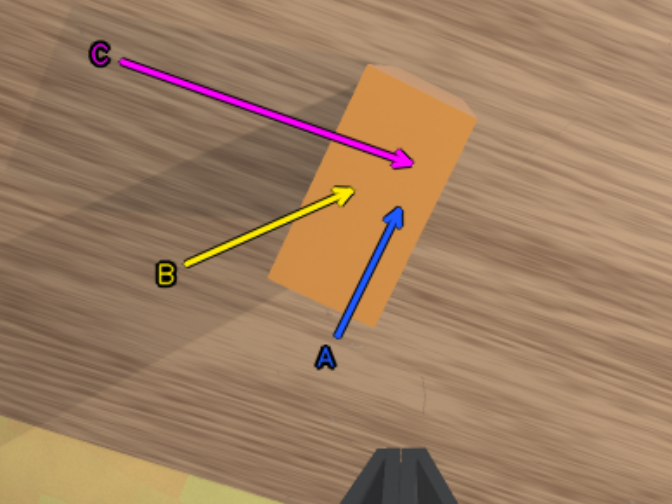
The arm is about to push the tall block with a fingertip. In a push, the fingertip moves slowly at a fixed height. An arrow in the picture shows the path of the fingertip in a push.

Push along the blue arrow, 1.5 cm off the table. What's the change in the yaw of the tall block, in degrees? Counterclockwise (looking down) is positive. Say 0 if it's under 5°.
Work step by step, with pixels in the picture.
The push goes from (337, 335) to (398, 210).
In the picture, it goes mostly up.
The center of mass is at (388, 167). Projected to the push's height, it's at (396, 153).
The push's line passes right of the center of mass.
Pushing up, right of the center of mass, turns it counterclockwise.
Answer: 11
